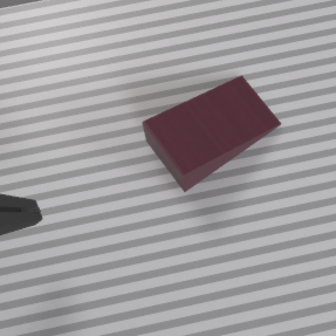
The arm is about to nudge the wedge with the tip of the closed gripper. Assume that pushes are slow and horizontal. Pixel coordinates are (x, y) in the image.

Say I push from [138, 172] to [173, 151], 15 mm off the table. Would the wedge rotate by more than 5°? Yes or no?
No
